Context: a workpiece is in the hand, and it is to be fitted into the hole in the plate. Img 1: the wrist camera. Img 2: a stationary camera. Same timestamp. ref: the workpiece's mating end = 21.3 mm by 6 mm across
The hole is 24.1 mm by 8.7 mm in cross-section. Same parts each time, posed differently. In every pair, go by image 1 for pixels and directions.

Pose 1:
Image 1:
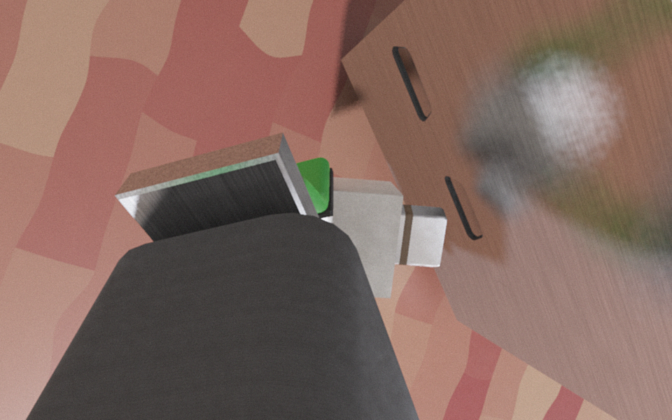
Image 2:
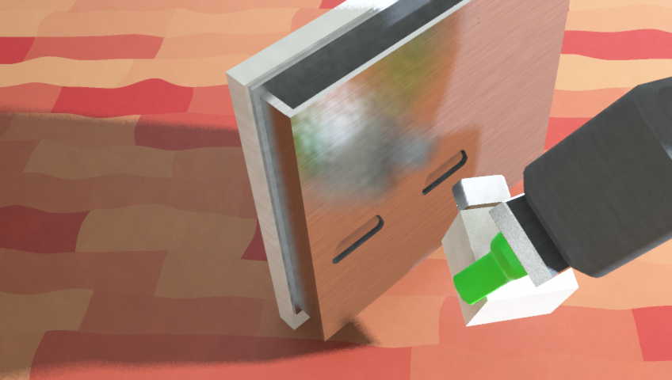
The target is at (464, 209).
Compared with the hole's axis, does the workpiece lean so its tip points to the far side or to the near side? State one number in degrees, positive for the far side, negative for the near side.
-3
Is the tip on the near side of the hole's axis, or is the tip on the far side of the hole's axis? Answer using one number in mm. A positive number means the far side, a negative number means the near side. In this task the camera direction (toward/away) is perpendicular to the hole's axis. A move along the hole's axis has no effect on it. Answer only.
2.0
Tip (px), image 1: (440, 240)
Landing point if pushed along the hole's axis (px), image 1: (469, 222)
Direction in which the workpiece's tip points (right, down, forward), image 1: [1.00, 0.08, 0.03]

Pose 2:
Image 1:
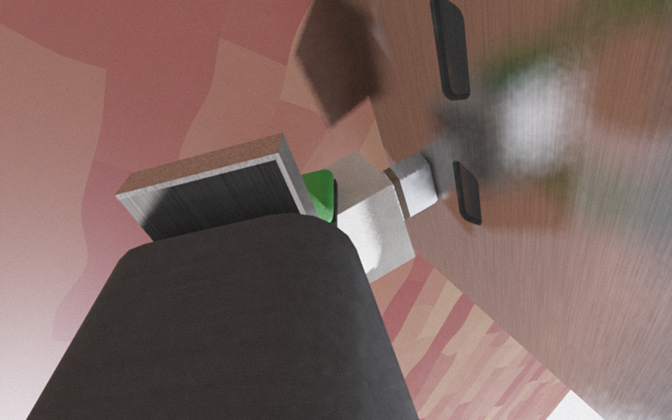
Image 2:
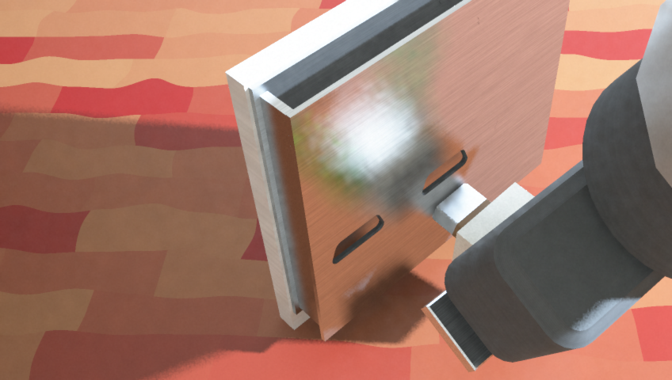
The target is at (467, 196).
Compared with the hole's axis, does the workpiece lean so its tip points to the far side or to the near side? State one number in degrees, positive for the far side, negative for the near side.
-4
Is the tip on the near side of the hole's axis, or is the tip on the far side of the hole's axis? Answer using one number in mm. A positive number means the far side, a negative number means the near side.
14.2
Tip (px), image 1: (428, 179)
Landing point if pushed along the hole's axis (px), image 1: (429, 178)
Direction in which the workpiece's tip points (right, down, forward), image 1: [0.87, -0.49, 0.09]
